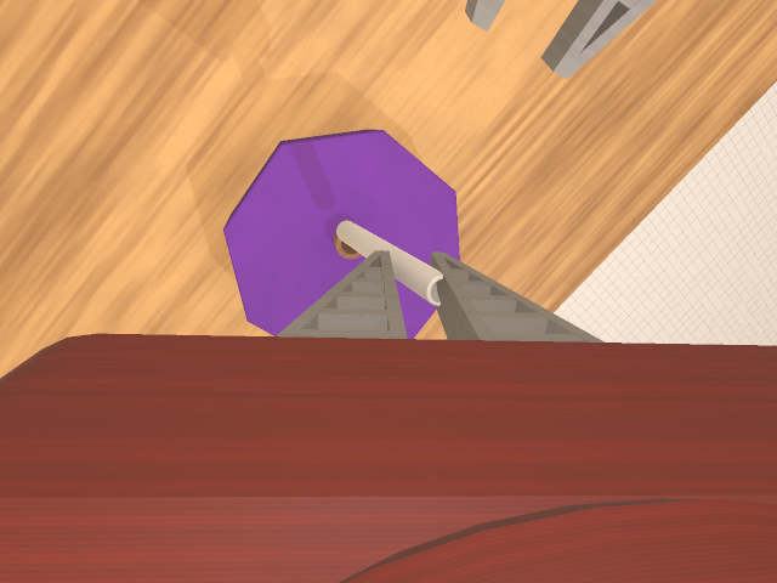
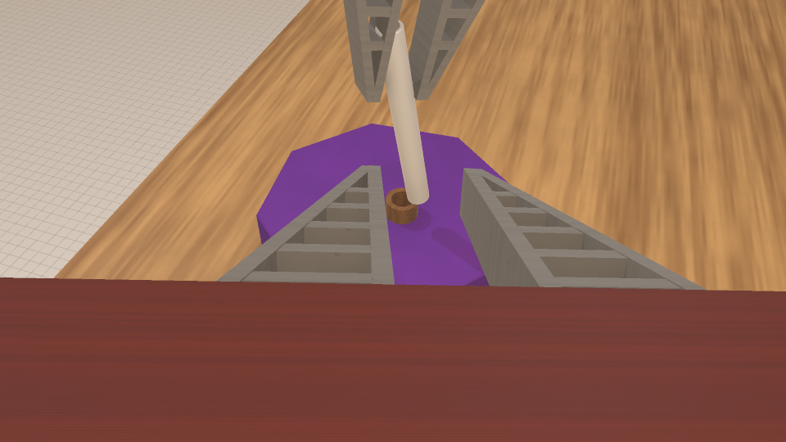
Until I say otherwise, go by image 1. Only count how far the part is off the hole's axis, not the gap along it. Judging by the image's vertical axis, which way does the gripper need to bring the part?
Down
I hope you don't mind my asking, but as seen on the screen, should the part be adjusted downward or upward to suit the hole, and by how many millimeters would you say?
Downward, 9 mm
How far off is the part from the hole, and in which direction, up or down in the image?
9 mm up
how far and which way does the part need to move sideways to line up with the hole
3 mm right
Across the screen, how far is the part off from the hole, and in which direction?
3 mm to the left
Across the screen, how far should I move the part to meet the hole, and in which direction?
3 mm to the right
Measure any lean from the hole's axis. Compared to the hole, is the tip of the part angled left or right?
Left.
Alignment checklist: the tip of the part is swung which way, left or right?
left
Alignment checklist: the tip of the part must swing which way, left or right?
right
